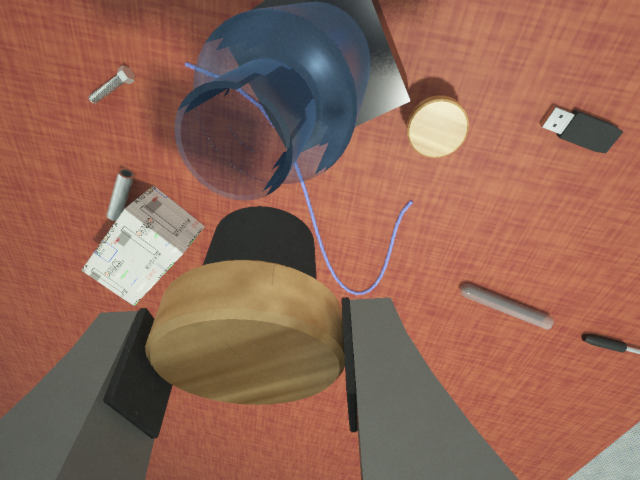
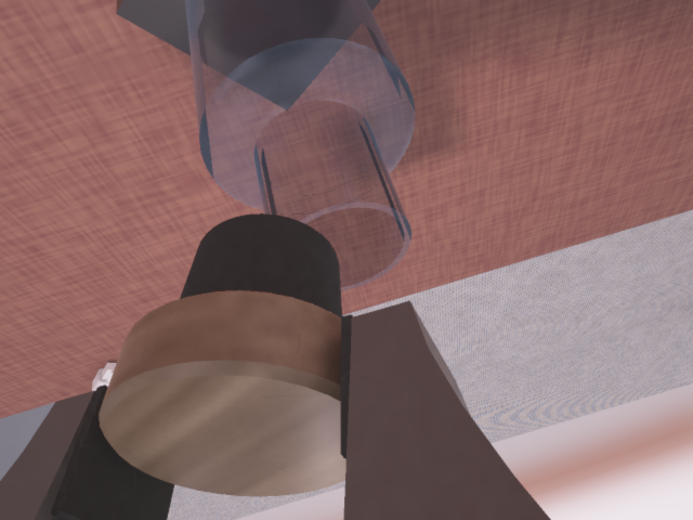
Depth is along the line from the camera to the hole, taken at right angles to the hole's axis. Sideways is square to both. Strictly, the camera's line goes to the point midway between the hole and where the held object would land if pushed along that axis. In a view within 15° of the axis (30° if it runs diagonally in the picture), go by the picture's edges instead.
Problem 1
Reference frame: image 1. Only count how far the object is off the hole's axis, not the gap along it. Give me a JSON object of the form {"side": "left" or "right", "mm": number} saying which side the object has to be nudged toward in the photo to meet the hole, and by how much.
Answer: {"side": "left", "mm": 18}
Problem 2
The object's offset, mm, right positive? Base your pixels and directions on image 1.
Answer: 18 mm
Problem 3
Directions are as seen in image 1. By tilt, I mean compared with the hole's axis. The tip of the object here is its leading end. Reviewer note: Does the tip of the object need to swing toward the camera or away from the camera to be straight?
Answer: The tip needs to swing 3.8° away from the camera.
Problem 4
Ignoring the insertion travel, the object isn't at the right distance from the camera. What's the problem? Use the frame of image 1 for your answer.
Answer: It's too far from the camera.
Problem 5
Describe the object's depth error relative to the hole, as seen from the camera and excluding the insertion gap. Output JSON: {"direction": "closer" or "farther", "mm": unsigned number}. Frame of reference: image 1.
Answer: {"direction": "farther", "mm": 9}
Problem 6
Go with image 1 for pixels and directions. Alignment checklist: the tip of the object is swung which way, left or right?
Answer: left
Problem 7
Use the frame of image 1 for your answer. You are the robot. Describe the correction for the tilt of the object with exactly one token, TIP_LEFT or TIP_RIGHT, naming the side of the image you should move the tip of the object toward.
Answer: TIP_RIGHT
